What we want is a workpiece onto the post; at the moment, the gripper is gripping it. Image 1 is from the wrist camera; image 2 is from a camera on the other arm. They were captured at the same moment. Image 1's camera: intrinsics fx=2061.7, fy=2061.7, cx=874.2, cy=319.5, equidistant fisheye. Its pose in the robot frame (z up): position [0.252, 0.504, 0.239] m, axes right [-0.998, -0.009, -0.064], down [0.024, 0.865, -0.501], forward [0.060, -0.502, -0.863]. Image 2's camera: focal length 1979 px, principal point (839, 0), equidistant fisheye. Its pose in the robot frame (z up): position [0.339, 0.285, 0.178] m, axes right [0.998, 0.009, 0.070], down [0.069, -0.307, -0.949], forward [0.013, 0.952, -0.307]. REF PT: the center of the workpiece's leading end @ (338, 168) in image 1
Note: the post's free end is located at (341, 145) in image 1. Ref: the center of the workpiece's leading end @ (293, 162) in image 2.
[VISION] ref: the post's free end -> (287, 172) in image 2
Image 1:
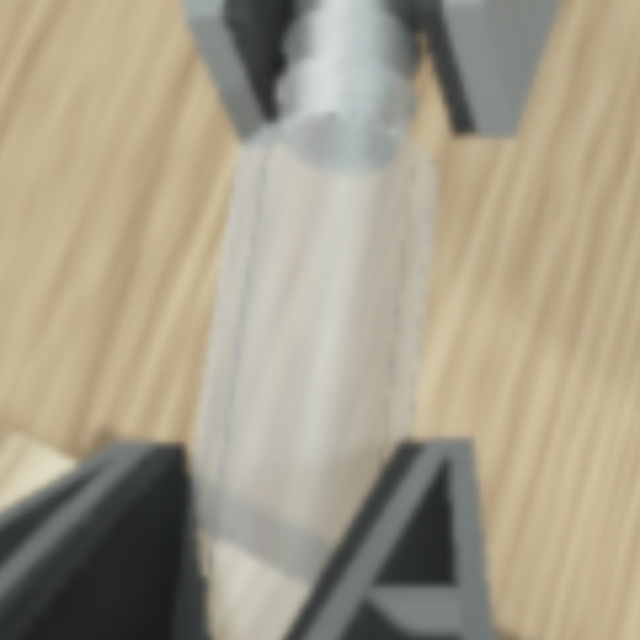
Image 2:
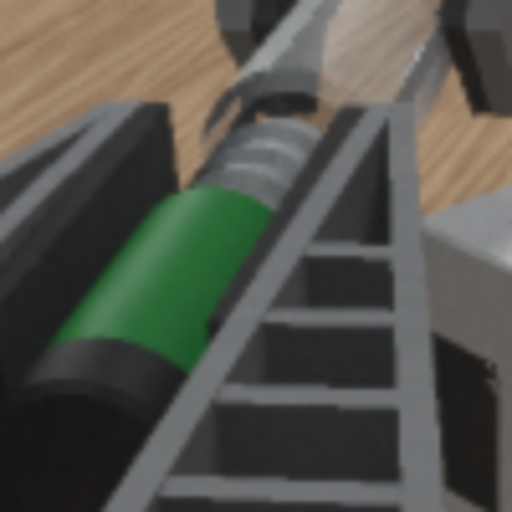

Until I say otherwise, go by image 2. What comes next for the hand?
It's lined up and straight, so slide it straight on.
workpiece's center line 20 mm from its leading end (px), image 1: (308, 409)
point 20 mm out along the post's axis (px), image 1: (312, 383)
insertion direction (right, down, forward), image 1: [-0.02, -0.88, 0.48]
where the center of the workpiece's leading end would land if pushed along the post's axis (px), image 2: (287, 172)
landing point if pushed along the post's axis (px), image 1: (341, 145)
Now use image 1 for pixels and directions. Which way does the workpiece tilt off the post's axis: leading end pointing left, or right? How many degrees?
0°
